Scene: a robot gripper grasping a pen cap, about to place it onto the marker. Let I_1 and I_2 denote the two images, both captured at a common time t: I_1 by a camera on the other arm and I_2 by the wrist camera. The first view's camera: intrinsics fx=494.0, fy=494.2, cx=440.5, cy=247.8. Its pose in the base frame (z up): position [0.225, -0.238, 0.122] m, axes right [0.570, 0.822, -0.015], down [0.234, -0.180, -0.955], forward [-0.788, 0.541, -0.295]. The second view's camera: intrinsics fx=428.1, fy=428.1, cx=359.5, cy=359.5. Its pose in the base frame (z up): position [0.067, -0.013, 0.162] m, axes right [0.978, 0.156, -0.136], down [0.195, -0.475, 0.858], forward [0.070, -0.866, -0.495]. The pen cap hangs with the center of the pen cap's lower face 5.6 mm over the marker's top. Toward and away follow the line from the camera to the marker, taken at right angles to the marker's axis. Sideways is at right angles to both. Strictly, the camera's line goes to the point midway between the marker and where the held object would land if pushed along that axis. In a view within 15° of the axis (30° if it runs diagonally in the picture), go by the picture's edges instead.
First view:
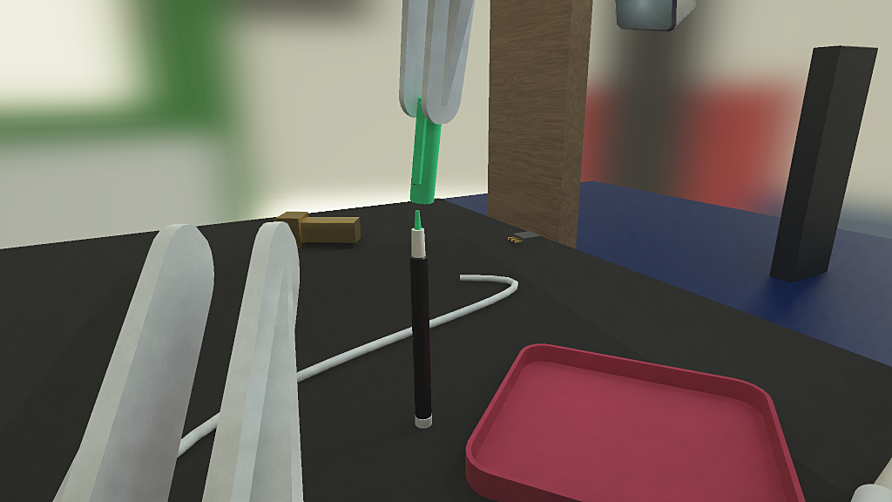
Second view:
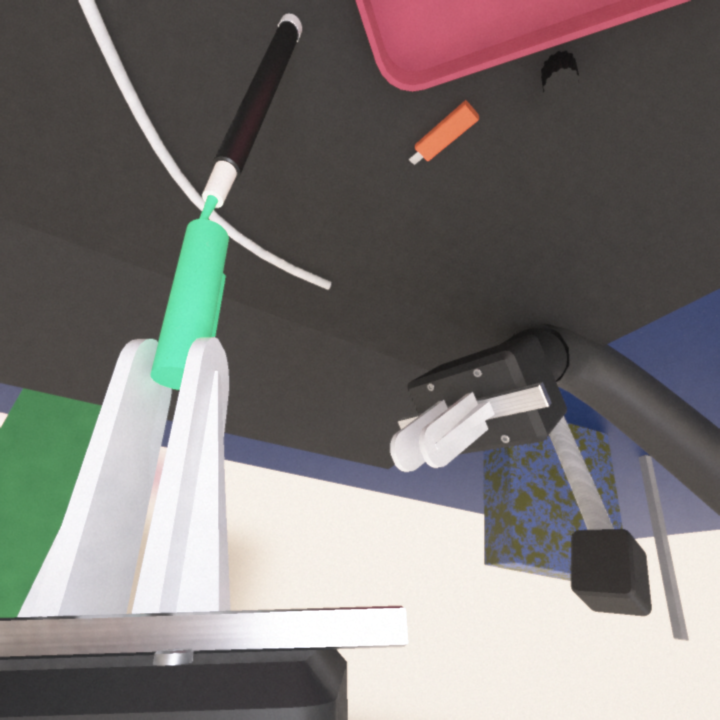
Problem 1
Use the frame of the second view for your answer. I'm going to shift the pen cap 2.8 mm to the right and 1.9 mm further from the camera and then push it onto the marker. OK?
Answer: Not yet. That move goes the wrong way. Swing the pen cap's rear end 8 degrees to the left and 5 degrees further from the camera, pivoting on its leading end. Shift the pen cap 2.8 mm to the left and 1.9 mm further from the camera. Then slide it straight on.
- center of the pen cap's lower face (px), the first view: (421, 200)
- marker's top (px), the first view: (417, 210)
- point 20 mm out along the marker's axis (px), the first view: (416, 170)
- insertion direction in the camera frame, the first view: [0.02, 0.96, 0.29]
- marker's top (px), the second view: (203, 220)
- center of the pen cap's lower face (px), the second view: (208, 234)
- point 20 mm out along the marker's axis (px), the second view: (180, 270)
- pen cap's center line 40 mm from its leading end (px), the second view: (183, 349)
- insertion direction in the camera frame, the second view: [0.14, -0.86, 0.49]
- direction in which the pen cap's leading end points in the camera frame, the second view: [-0.03, -0.86, 0.50]
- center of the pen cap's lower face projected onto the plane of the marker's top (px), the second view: (213, 220)
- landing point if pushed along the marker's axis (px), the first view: (422, 211)
